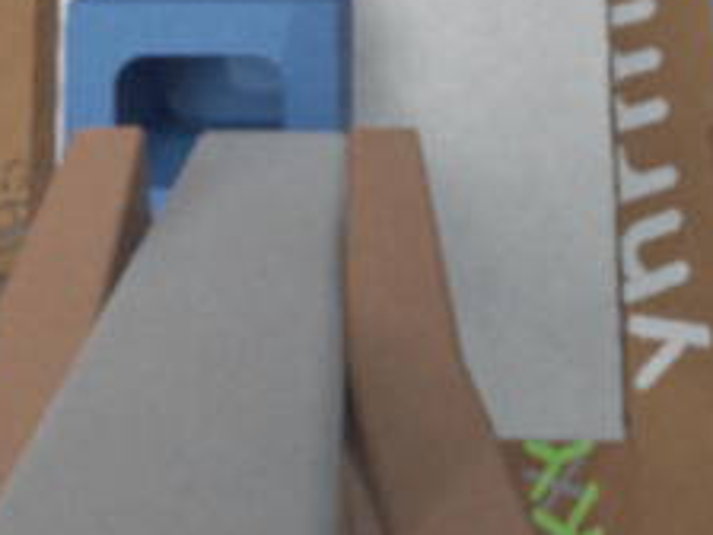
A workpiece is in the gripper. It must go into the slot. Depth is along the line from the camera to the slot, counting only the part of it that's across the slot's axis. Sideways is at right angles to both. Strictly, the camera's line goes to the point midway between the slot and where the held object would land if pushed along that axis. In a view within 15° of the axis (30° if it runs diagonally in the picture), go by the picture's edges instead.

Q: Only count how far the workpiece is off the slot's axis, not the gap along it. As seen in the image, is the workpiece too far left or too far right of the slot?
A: Too far right
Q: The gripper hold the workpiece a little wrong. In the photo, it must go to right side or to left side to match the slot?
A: Left side
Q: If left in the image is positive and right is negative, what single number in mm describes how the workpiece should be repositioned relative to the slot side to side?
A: +9.3 mm
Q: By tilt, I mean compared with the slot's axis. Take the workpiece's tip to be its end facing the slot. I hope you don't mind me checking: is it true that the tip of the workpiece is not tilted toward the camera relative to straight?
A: Yes
